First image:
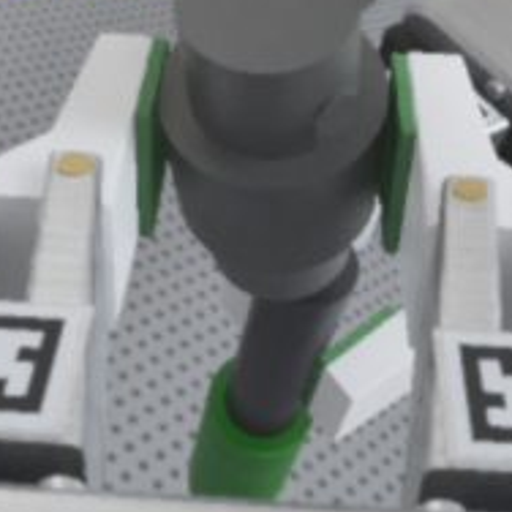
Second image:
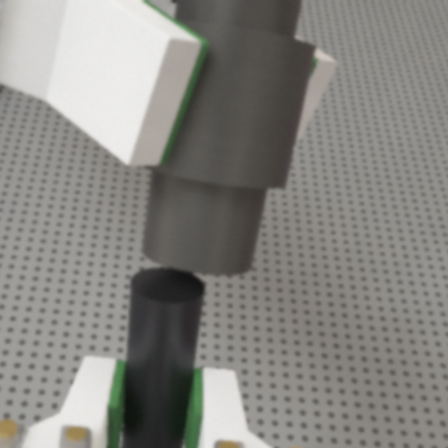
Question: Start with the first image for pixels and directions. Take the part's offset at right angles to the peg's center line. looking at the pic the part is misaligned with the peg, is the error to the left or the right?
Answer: to the left
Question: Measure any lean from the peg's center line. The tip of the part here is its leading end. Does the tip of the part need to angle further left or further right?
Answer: Further left
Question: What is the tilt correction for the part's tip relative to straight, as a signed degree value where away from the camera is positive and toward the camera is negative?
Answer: -8°
